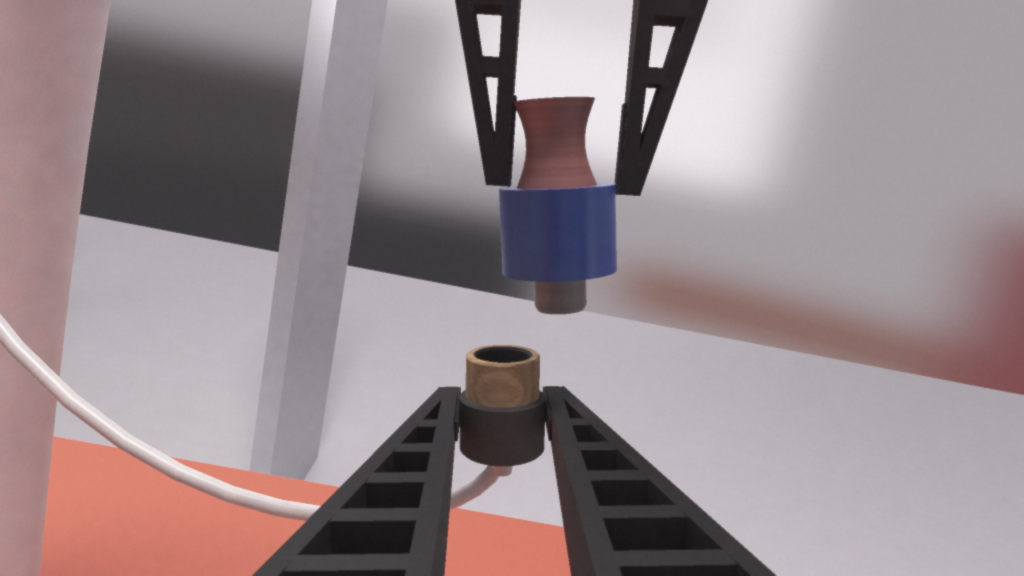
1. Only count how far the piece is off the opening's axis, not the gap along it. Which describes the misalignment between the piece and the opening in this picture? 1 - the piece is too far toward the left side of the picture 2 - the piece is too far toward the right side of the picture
2

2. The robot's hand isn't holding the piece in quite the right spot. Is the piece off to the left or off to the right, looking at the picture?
It's off to the right.

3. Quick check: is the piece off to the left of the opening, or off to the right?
It's off to the right.

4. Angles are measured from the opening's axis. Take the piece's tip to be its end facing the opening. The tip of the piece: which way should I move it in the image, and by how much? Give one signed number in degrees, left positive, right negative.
3.3°

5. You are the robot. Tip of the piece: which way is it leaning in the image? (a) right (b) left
a

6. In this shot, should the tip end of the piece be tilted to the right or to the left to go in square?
It should be tilted to the left.
